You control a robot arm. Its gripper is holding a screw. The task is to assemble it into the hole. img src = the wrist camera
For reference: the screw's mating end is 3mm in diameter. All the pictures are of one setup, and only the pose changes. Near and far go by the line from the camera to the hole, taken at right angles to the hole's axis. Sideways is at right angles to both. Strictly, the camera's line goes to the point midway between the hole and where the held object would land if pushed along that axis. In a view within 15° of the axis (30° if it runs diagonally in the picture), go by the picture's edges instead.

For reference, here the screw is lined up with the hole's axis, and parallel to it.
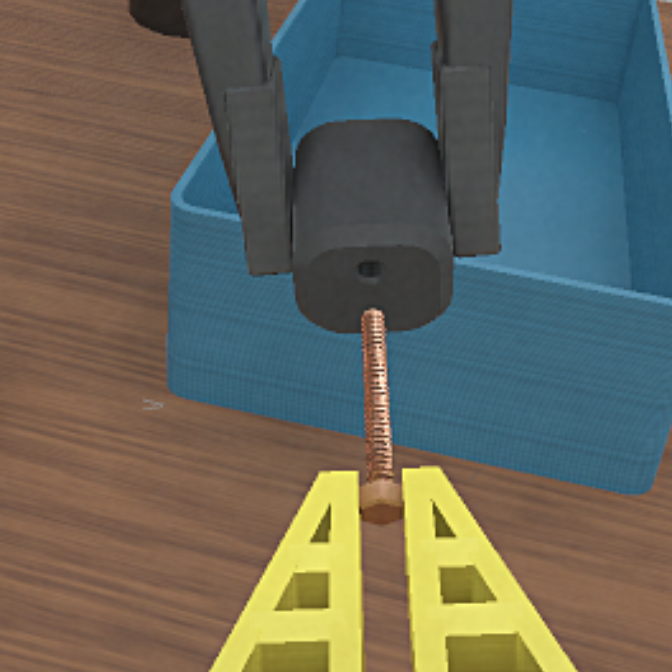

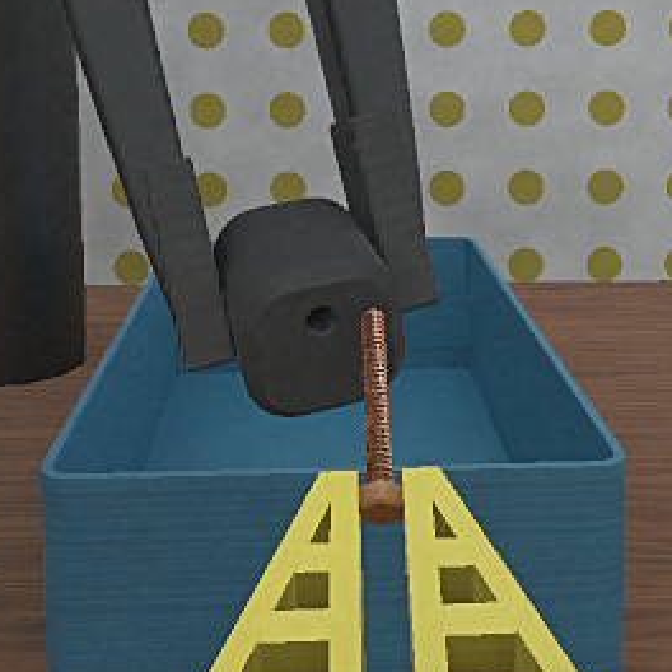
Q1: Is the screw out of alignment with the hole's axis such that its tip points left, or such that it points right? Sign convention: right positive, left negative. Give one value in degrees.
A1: 21
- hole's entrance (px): (321, 321)

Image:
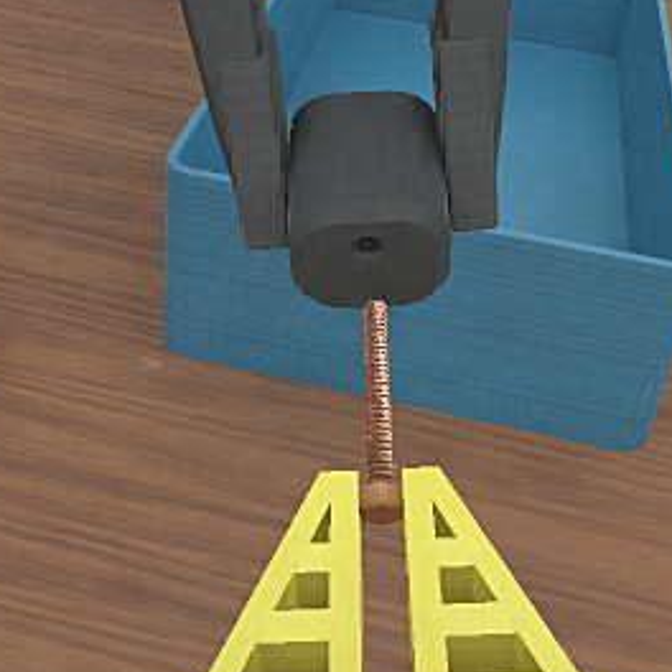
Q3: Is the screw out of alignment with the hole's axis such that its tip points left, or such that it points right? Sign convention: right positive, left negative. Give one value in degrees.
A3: 1
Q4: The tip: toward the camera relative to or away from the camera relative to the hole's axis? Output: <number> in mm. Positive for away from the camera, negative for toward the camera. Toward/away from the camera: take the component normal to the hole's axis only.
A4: 1
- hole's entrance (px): (367, 248)

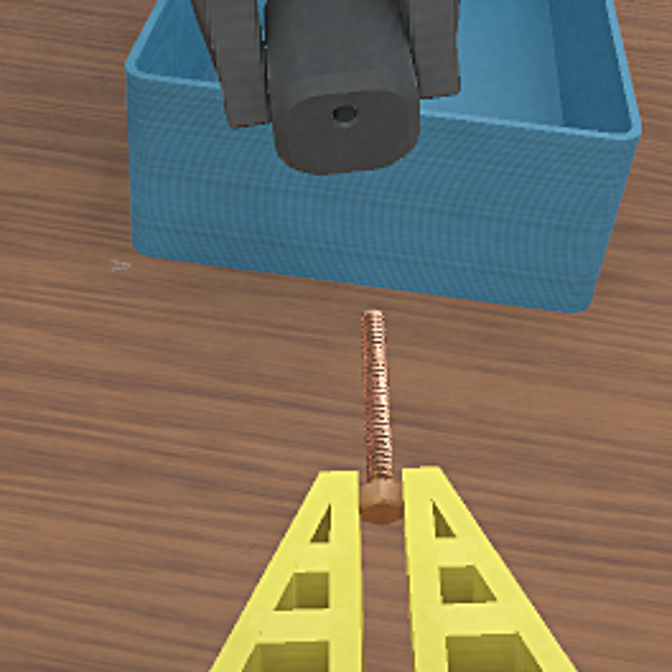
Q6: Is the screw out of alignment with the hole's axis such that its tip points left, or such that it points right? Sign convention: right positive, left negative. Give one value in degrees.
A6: 5
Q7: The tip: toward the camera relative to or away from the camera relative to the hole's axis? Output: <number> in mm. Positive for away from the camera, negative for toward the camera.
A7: 5
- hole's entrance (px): (345, 117)

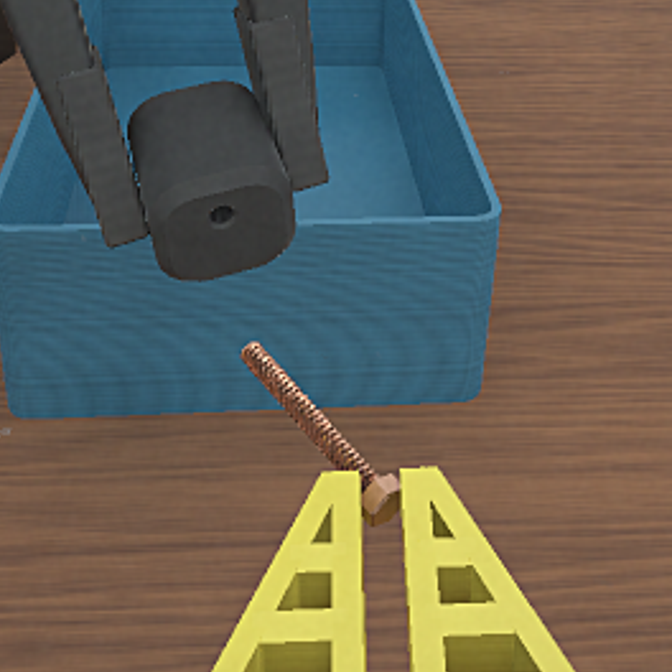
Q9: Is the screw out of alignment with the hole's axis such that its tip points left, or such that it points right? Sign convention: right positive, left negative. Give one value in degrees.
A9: -20
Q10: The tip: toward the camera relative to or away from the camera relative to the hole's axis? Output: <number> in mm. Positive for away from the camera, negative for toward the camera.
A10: -5
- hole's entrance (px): (222, 217)

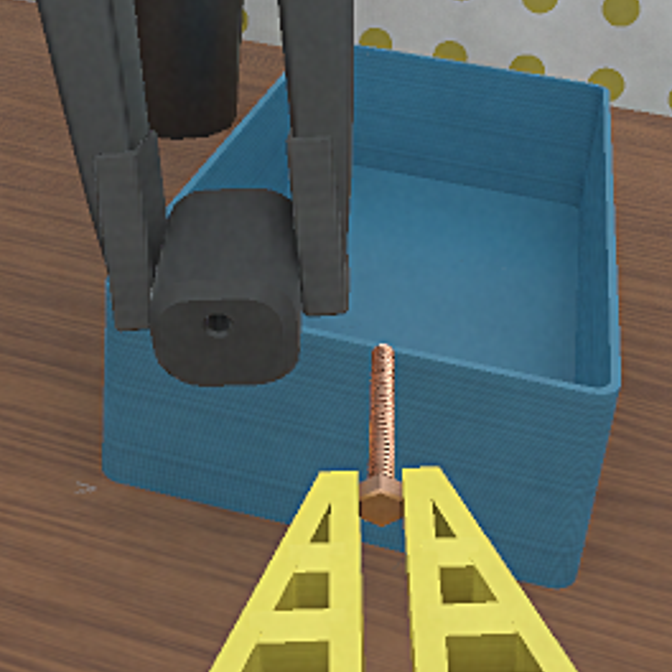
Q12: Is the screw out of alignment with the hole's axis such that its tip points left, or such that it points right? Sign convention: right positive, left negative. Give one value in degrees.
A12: 3
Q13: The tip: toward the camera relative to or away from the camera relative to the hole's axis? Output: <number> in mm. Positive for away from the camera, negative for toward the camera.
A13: -9
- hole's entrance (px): (218, 325)
